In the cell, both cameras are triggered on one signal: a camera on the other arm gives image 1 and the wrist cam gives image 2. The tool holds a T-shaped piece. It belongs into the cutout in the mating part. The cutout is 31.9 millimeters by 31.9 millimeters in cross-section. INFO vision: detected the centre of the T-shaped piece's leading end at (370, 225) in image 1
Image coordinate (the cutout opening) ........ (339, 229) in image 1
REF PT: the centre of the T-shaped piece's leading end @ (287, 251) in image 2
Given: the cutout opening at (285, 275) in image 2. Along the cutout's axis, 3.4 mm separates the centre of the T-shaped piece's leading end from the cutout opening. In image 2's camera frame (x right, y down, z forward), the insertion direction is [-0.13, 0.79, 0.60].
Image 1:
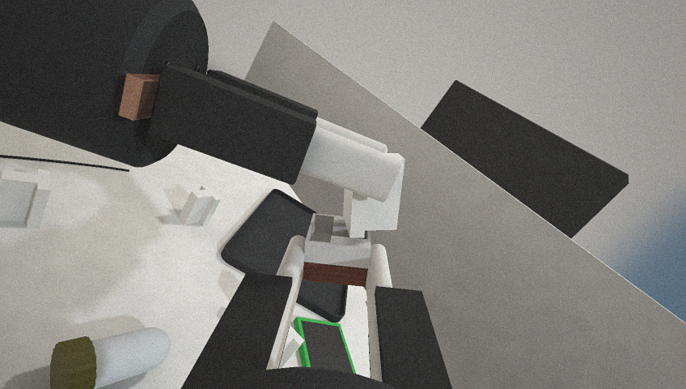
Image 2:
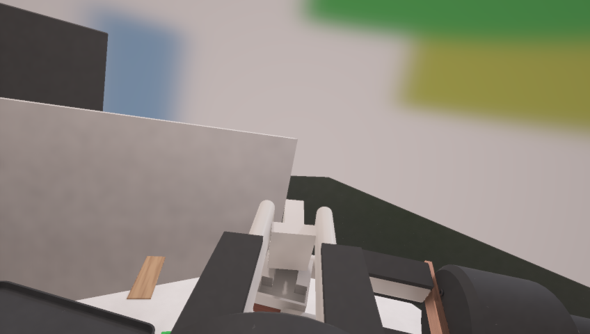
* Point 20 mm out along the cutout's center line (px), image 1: (343, 197)
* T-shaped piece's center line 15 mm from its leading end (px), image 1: (372, 201)
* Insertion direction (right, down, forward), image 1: [-0.10, 0.92, 0.37]
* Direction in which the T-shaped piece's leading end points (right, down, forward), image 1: [-0.05, 0.93, 0.37]
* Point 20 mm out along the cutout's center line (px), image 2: (289, 258)
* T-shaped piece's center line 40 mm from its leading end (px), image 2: (294, 217)
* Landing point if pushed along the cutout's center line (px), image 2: (287, 254)
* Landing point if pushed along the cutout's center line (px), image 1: (369, 230)

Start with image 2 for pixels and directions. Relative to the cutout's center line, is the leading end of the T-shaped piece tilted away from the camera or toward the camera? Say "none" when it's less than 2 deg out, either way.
Away

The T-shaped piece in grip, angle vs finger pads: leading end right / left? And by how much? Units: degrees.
Left, 3 deg

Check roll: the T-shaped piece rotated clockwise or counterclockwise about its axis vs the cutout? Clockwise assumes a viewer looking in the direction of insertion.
Counterclockwise

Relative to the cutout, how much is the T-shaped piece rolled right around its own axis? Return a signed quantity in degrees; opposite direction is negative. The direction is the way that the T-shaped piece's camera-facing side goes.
+10

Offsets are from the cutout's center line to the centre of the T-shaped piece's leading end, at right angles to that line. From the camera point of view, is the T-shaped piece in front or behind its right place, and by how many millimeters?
Behind, 17 mm

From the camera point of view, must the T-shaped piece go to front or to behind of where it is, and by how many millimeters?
To front, 17 mm

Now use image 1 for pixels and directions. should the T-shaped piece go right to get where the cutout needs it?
no

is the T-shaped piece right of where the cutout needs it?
yes
